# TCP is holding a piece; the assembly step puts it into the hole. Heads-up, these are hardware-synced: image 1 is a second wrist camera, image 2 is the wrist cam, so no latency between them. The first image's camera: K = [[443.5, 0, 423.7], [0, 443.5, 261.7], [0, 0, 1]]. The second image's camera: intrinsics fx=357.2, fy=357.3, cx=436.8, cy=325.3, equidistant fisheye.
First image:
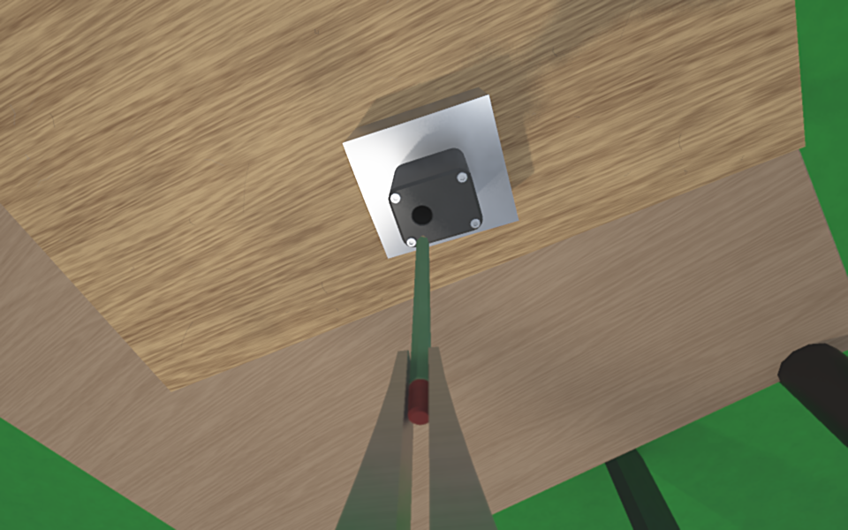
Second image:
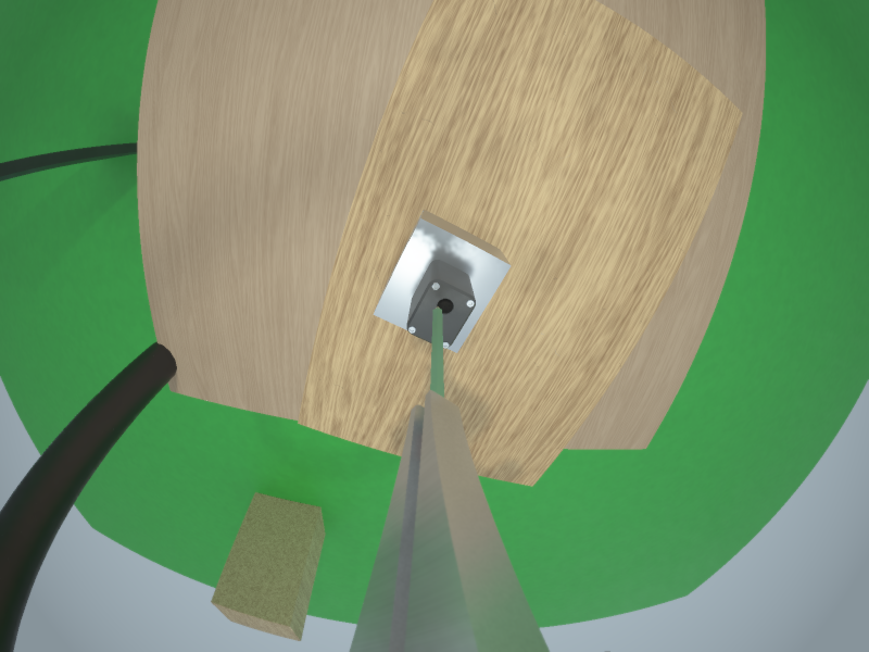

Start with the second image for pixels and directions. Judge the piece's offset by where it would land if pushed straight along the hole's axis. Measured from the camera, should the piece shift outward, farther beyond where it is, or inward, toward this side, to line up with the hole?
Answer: Outward
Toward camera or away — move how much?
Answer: 5.3 mm away from the camera.
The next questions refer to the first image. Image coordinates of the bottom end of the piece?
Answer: (422, 235)
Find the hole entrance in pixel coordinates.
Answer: (422, 215)
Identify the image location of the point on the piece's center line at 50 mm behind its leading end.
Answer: (422, 275)
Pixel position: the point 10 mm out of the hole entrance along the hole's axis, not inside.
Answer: (422, 221)
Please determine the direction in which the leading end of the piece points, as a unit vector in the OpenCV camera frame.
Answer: [0.00, -0.44, 0.90]
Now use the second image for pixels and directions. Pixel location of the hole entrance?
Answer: (445, 306)
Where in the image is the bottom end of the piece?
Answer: (437, 306)
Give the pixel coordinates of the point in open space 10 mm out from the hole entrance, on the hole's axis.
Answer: (445, 311)
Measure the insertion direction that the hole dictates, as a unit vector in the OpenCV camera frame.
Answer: [0.00, -0.44, 0.90]
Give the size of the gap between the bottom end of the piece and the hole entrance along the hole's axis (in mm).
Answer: 12.9 mm
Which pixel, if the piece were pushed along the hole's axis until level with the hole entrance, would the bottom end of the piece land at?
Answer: (437, 300)
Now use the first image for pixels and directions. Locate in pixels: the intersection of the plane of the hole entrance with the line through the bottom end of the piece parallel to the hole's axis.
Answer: (423, 227)
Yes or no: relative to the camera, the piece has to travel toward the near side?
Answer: Yes
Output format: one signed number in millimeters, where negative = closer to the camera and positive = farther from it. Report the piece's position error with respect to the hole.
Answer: 7.7
